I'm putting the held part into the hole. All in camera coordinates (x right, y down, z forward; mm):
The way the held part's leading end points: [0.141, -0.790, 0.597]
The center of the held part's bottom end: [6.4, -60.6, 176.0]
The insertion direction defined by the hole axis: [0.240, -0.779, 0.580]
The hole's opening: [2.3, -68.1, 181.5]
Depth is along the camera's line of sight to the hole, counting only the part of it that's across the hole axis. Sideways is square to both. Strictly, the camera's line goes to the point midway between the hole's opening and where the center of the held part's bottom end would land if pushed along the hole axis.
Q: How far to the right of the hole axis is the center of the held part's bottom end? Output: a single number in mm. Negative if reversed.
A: 6
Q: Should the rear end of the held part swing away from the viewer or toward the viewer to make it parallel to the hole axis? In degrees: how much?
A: 2 degrees away
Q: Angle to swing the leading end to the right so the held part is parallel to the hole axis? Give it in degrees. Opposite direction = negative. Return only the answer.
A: 5
